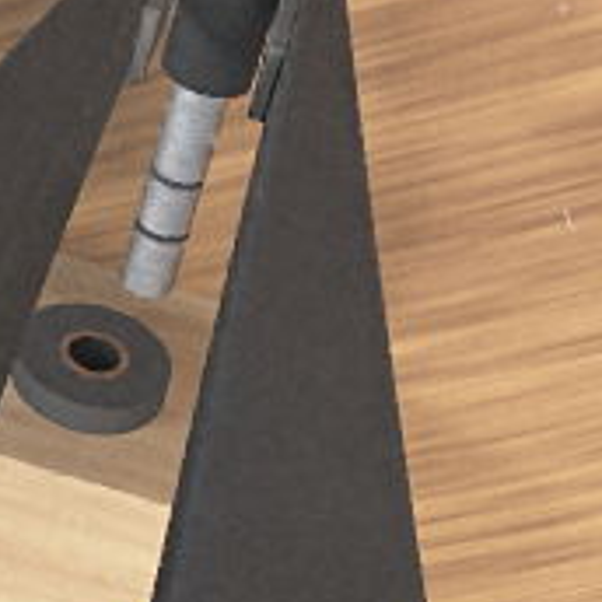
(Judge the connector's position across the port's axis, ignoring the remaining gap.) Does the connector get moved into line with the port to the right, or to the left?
left
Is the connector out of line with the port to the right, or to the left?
right
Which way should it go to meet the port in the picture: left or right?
Left
